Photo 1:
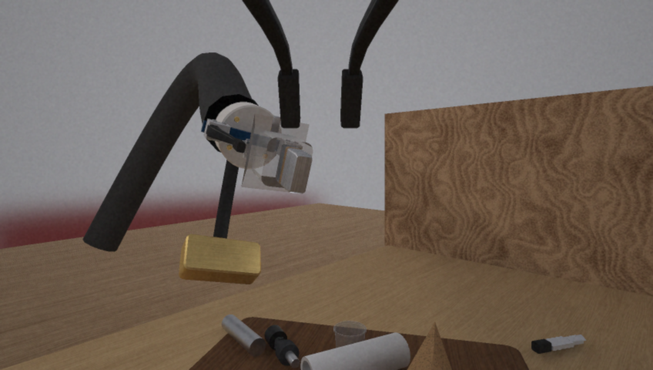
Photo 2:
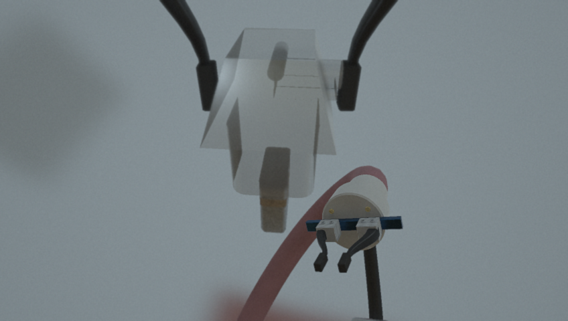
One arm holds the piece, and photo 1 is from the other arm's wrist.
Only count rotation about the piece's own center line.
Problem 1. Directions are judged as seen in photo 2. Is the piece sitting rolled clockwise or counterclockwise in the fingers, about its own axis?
clockwise
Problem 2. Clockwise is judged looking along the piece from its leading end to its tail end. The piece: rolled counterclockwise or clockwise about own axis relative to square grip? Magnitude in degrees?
counterclockwise, 5°
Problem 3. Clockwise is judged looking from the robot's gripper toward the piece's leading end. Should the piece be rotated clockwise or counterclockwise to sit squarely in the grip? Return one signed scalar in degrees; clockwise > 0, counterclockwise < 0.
-5
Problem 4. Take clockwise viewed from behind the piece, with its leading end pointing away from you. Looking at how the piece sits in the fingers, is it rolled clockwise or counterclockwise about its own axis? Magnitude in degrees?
clockwise, 5°
